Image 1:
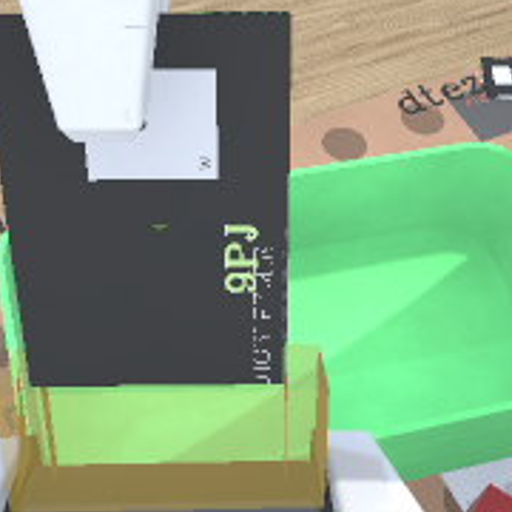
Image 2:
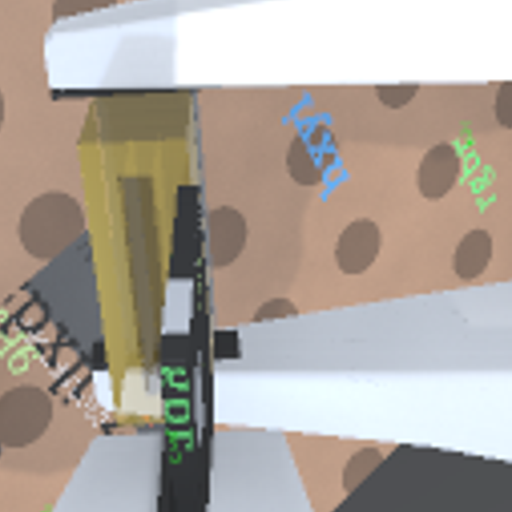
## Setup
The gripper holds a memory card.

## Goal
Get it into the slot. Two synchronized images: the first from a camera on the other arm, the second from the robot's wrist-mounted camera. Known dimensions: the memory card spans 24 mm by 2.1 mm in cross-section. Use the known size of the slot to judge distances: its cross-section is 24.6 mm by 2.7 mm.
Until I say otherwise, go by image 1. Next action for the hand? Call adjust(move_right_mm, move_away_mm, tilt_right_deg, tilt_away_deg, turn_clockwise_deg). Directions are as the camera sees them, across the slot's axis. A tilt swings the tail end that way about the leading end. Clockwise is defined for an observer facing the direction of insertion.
adjust(0.6, 4.8, 0, 0, -1)
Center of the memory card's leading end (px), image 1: (158, 381)
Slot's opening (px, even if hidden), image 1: (164, 367)
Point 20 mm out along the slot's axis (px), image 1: (152, 168)
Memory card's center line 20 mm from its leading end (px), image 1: (145, 169)
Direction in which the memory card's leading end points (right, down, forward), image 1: [0.01, 0.89, 0.46]
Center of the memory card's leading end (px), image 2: (196, 295)
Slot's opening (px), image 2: (149, 292)
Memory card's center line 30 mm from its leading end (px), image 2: (185, 477)
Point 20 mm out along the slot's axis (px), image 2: (134, 401)
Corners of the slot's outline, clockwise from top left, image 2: (122, 179), (150, 178), (173, 393), (148, 394)
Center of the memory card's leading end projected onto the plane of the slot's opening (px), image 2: (197, 291)
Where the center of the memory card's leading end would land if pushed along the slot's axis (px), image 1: (159, 390)
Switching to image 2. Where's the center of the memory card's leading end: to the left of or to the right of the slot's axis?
Right
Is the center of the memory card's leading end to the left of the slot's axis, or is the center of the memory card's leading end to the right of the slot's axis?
Right
